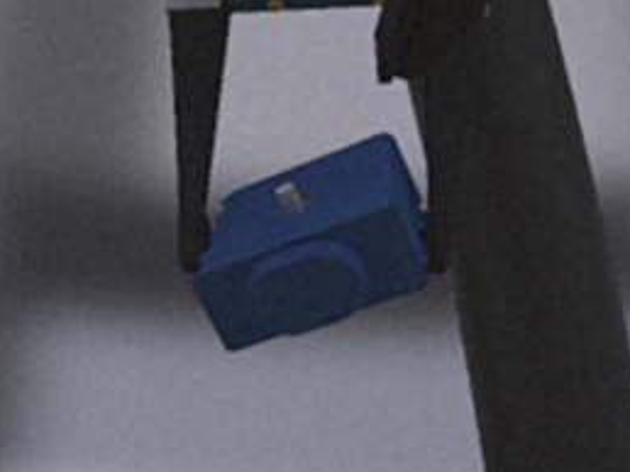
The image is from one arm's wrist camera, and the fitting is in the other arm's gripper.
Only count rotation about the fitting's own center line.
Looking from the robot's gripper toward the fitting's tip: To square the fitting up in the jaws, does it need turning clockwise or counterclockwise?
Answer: Counterclockwise
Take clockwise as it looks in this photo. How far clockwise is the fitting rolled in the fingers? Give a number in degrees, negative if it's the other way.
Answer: -21
